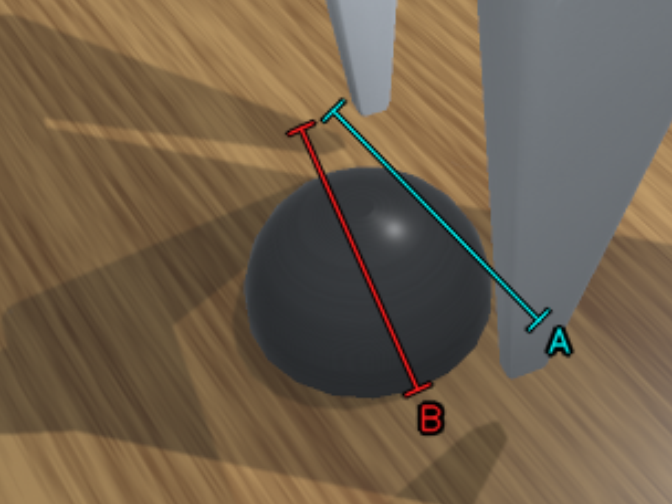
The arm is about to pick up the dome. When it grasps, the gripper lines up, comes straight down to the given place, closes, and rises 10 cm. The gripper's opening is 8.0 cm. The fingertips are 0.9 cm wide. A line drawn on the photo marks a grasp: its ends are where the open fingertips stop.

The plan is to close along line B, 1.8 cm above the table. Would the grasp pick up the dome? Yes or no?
No
